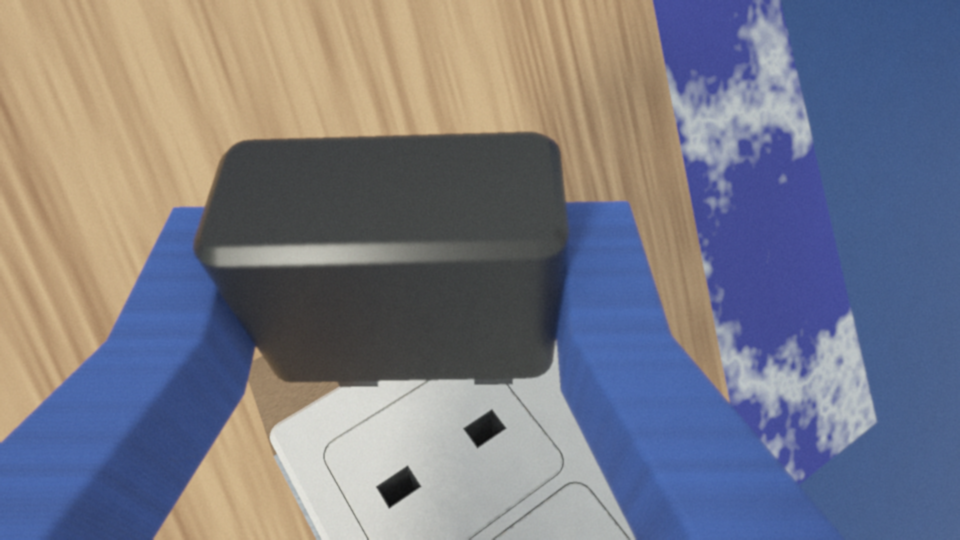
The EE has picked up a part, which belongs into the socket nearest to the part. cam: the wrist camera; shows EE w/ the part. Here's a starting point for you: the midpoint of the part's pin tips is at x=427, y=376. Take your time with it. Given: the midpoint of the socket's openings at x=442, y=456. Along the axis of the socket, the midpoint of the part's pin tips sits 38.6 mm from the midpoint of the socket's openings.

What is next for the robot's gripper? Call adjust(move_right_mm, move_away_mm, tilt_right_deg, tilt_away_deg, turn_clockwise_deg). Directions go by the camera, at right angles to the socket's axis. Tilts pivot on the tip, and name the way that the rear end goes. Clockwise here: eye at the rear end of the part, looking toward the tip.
adjust(0.1, -0.1, 1, 0, -35)
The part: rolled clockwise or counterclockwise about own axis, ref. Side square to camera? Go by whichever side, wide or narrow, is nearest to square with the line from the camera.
clockwise
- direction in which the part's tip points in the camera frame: [0.04, 0.58, 0.82]
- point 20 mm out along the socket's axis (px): x=435, y=420
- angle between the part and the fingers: 89.8°
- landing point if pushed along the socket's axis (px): x=442, y=456
